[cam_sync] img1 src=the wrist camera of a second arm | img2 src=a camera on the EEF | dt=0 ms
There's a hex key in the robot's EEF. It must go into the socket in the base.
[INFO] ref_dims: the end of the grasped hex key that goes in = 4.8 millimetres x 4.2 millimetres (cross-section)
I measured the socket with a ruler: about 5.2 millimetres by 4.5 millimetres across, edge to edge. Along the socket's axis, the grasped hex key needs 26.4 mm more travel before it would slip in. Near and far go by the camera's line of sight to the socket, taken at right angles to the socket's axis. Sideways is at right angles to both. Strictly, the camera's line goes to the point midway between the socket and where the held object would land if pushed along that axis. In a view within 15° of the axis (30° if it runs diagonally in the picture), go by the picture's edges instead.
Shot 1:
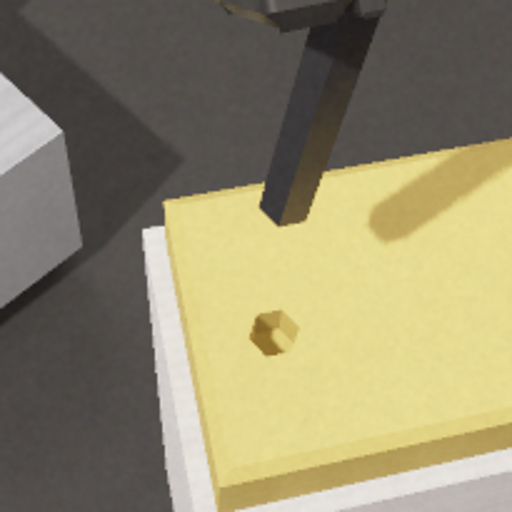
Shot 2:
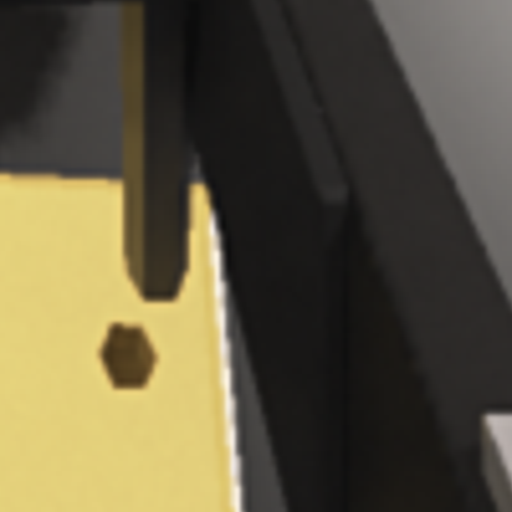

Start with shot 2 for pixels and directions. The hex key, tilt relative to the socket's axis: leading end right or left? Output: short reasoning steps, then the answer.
Leading end at [156, 270]
30 mm back along its center line: [159, 94]
If it were straight, that would be at [197, 96]
The difference has a component of 38.4 px left
At about 16.47 px/mm, that's 38.4 / 16.47 = 2.3 mm
Its rear end leans asin(2.3 / 30) = 4° that way, so its leading end points right
=> Right

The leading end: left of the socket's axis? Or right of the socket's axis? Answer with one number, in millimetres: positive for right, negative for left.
0.7

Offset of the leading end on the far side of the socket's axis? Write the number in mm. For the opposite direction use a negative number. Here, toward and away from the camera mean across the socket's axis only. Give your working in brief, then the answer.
Shot 2: leading end at [156, 270], socket at [127, 356]
Shot 1: leading end at [285, 203], socket at [274, 333]
Let g be the gap along the axis, d the offset away from shot 2's camera, and s the offset to the right in shot 2
s ≈ 0.7 mm
In shot 2 it looks 5.6 mm out along the axis: 0.29 g + 0.96 d - 0.01 s = 5.6
In shot 1 it looks 10.6 mm out along the axis: 0.33 g - 0.94 d - 0.03 s = 10.6
Solving: g = 26.2 mm, d = -2.1 mm
=> -2.1
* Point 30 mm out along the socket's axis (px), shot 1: [293, 209]
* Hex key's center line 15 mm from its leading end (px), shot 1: [312, 119]
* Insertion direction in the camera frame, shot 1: [-0.09, 0.52, 0.85]
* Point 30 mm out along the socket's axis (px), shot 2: [159, 217]
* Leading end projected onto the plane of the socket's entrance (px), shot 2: [128, 387]
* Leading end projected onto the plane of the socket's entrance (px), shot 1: [270, 312]

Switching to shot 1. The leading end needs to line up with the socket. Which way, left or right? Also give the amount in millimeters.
0.7 mm right

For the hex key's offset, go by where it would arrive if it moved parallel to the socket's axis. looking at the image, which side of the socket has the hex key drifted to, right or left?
left
